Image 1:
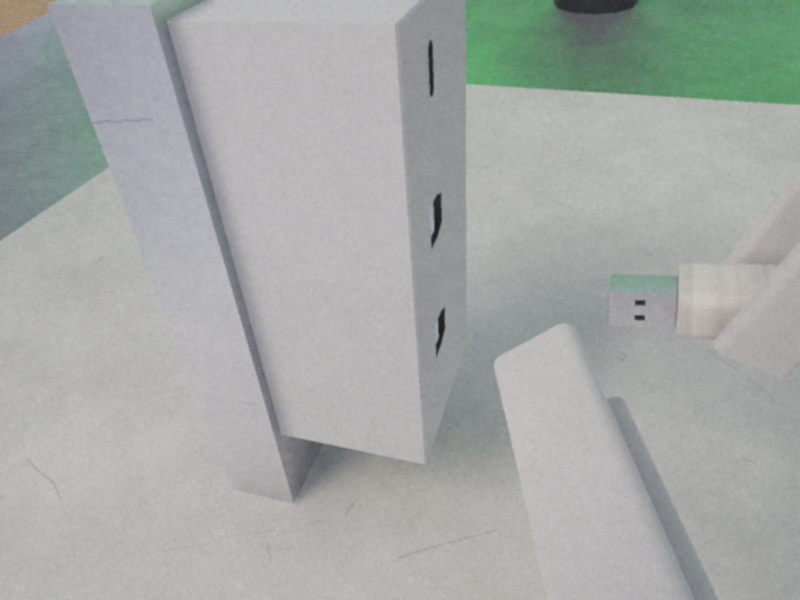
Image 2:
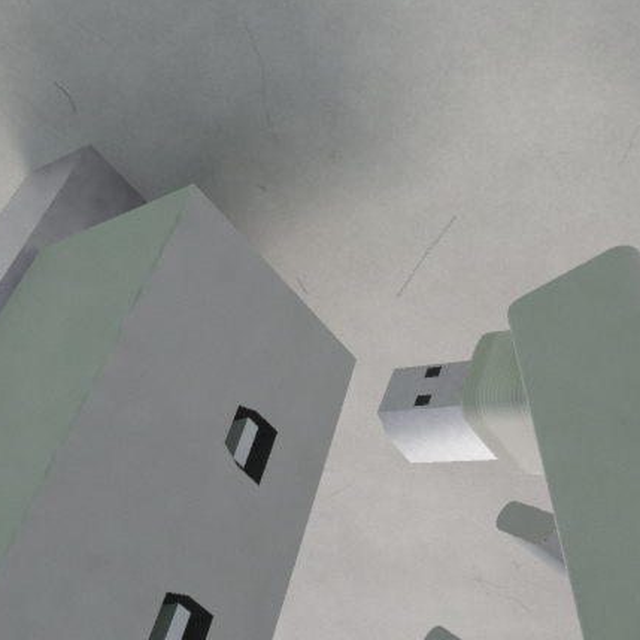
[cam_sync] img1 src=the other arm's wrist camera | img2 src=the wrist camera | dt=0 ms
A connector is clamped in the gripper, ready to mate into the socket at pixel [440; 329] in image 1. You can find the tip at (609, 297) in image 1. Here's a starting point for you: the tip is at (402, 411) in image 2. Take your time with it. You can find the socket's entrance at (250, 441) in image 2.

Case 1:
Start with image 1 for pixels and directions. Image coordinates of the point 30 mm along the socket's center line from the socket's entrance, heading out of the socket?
(592, 352)
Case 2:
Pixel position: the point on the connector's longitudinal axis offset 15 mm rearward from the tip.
(695, 300)
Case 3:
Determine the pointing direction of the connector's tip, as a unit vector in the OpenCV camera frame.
[-0.93, -0.04, 0.37]
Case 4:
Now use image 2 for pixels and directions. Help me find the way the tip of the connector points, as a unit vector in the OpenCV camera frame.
[-0.76, 0.18, 0.62]
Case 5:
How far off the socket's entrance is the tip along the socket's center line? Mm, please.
31.6 mm
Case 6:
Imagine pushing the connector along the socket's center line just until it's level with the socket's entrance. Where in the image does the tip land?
(192, 459)
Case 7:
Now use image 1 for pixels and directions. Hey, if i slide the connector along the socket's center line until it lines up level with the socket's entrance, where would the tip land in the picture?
(448, 276)
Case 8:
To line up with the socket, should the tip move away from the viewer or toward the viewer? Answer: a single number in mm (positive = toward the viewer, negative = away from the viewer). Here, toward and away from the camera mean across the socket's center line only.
+0.7
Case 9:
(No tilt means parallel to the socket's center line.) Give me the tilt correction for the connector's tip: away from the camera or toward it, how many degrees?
Toward the camera, 6°
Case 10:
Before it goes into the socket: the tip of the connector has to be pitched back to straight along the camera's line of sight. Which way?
Toward the lens
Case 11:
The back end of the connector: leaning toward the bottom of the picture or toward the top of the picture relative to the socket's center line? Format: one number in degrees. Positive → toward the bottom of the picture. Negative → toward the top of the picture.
-5
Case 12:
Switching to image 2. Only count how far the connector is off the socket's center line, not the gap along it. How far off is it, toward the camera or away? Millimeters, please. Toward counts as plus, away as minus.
+11.0 mm
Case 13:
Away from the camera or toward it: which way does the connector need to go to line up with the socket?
away
